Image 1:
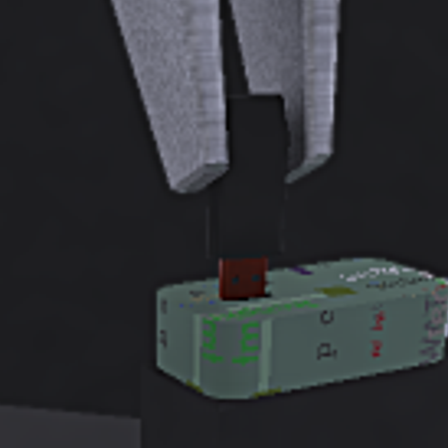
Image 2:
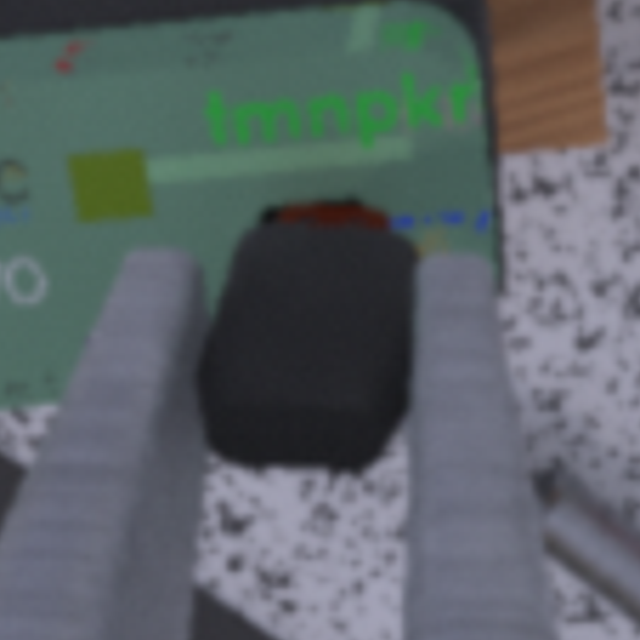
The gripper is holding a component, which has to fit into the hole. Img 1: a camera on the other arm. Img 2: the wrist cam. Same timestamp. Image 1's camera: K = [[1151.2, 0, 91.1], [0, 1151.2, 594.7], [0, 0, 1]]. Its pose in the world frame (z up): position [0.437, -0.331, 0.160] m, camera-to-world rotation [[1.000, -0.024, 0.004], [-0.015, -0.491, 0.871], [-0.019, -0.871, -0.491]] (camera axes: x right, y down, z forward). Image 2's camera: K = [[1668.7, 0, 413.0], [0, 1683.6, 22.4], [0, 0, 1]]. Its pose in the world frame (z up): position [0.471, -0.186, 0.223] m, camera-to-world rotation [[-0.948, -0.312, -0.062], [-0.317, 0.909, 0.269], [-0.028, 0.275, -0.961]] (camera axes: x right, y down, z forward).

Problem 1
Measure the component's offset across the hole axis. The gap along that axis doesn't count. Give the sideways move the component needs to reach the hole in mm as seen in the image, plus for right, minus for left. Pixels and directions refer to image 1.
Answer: +1 mm
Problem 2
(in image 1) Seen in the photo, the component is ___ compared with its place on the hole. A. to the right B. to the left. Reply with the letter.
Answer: B
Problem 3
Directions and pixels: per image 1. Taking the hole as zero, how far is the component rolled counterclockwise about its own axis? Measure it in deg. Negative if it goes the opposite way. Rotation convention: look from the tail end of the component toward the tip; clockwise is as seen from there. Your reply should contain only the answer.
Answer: -9
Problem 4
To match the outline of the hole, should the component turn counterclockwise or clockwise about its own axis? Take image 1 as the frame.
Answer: counterclockwise
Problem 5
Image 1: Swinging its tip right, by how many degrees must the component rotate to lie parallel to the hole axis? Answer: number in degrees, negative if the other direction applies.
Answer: 0
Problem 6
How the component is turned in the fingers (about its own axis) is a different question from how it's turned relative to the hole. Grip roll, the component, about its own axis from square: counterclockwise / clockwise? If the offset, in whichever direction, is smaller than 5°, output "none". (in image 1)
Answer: none
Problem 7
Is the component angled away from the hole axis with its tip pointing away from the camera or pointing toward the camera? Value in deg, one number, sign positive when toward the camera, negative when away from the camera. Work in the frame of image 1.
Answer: 0
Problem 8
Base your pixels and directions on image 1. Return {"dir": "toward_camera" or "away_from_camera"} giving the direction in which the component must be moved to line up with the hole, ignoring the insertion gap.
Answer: {"dir": "away_from_camera"}
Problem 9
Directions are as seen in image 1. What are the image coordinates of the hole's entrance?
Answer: (250, 297)
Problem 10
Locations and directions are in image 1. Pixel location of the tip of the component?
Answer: (242, 297)
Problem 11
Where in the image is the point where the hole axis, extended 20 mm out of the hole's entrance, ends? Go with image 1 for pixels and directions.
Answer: (256, 173)
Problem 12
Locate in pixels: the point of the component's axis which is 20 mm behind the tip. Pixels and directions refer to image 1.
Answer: (247, 173)
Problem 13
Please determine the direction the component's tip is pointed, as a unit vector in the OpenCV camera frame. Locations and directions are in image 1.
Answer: [0.02, 0.87, 0.49]
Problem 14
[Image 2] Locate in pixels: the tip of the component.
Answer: (336, 219)
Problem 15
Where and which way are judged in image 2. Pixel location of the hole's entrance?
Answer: (313, 218)
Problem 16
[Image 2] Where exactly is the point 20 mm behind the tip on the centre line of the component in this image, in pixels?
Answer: (313, 343)
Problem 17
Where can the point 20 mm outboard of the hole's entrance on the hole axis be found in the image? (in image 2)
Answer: (287, 342)
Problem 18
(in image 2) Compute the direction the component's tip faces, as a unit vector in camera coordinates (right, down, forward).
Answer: [0.03, -0.27, 0.96]
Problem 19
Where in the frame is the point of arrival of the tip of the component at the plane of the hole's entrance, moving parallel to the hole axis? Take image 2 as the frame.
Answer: (336, 218)
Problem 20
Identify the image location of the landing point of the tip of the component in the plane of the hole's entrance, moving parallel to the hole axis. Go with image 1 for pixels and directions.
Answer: (241, 298)
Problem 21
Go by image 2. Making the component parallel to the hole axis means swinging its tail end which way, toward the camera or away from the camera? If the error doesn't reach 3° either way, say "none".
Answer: none
